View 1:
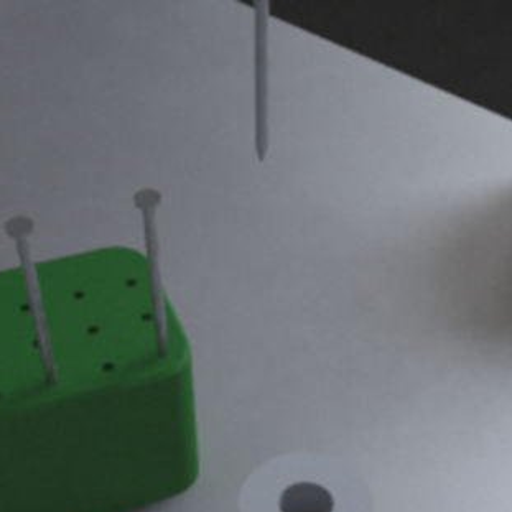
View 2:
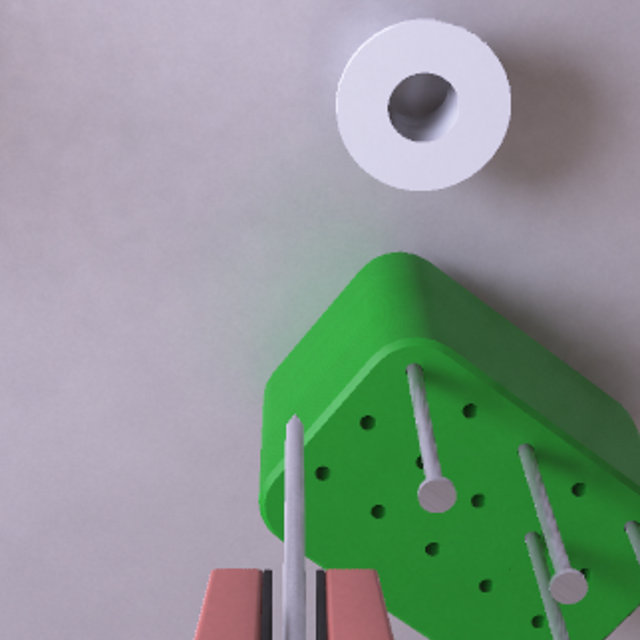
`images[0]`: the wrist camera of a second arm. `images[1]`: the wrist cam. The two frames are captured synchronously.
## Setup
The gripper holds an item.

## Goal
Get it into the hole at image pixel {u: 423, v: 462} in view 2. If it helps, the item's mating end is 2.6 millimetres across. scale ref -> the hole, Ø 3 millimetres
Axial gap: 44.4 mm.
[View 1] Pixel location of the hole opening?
[93, 330]
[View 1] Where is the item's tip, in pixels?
[261, 162]
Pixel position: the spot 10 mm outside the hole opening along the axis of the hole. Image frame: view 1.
[87, 297]
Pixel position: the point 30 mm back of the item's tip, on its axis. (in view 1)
[261, 24]
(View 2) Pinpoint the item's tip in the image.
[295, 415]
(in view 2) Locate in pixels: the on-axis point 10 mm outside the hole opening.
[428, 490]
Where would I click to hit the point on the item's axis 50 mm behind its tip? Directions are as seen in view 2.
[294, 622]
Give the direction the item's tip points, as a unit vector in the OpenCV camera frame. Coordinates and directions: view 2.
[0.00, -0.35, 0.94]
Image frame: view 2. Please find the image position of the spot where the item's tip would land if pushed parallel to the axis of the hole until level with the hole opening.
[294, 297]
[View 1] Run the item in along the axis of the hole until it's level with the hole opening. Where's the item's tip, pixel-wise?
[262, 322]
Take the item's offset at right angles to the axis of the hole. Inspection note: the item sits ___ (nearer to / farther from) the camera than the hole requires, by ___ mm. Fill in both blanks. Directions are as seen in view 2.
Nearer to, 34.4 mm
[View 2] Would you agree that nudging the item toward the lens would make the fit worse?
Yes
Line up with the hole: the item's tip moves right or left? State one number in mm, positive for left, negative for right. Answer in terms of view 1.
39.6
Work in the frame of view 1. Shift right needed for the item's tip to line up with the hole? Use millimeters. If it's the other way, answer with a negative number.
-39.6
